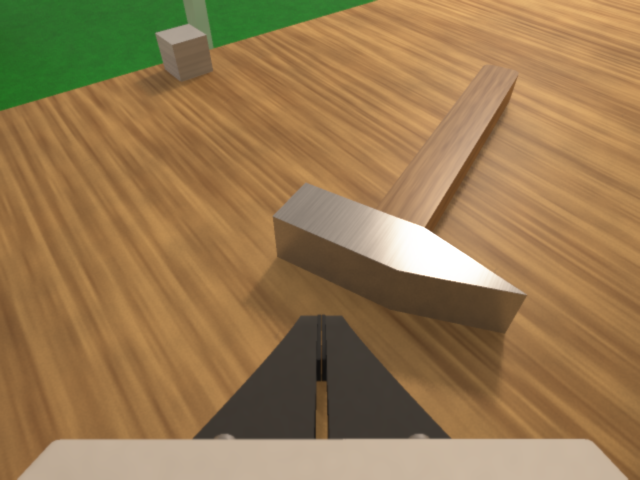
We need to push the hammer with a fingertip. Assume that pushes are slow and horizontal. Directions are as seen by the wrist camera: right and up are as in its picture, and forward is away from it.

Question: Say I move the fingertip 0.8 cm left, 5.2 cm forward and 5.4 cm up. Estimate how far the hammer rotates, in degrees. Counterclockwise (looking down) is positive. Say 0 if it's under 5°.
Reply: -31

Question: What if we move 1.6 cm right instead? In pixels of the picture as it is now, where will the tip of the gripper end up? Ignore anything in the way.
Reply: (361, 323)
